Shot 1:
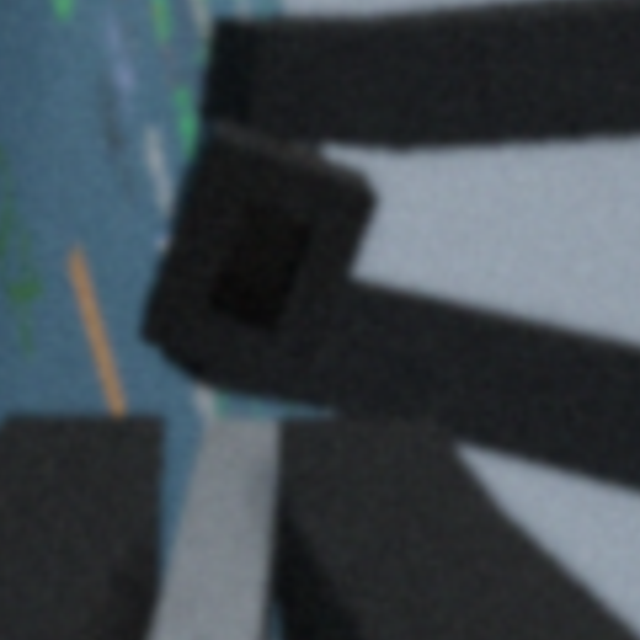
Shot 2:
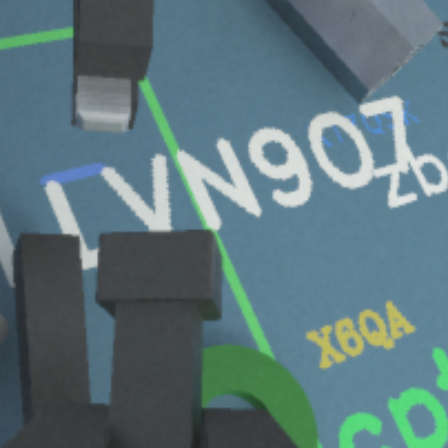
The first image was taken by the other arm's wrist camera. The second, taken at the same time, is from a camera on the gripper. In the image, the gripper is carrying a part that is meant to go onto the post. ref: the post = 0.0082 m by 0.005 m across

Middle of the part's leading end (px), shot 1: (259, 267)
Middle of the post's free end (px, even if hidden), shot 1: (244, 475)
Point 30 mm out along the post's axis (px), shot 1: (264, 354)
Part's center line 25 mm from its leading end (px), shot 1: (250, 213)
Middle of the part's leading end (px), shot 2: (163, 245)
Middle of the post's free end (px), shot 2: (102, 126)
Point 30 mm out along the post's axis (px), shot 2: (99, 308)
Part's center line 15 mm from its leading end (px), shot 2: (159, 342)
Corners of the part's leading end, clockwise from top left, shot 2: (97, 232), (213, 228), (223, 257), (119, 260)
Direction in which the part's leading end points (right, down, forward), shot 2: [0.04, -0.97, 0.23]
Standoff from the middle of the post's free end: 19.6 mm
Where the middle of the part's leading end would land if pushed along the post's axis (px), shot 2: (162, 131)
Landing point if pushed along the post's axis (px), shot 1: (245, 334)
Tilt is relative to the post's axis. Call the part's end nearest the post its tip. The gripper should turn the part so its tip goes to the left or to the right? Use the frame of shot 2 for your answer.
So the tip goes to the left.
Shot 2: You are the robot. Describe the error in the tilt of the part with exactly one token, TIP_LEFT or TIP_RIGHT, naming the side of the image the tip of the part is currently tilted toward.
TIP_RIGHT
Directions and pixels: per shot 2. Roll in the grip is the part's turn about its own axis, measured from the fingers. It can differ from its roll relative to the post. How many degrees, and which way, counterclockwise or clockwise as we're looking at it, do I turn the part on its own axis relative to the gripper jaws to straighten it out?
11 degrees clockwise
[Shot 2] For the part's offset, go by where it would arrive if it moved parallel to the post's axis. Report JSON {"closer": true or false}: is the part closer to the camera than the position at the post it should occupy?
{"closer": false}
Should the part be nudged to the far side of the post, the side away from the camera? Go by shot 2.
No
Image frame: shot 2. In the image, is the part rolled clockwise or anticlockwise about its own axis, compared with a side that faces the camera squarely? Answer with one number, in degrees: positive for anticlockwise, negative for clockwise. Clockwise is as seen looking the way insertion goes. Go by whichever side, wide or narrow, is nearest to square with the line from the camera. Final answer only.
11
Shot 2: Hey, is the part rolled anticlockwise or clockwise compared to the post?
Anticlockwise
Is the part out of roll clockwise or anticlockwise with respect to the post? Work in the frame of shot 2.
Anticlockwise
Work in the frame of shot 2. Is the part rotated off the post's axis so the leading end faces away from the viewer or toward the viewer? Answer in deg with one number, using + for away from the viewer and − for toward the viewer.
-4
